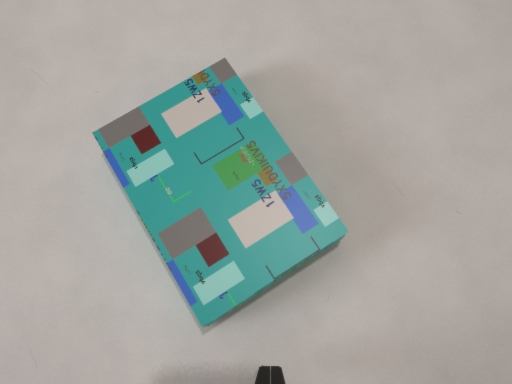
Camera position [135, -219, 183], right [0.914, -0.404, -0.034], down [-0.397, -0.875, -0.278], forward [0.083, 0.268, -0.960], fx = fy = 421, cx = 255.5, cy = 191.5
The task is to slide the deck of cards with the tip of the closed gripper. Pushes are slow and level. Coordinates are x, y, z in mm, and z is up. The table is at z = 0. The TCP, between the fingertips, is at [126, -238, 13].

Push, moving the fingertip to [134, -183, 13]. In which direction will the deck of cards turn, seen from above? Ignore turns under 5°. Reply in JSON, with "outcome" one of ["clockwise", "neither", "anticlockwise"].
{"outcome": "neither"}
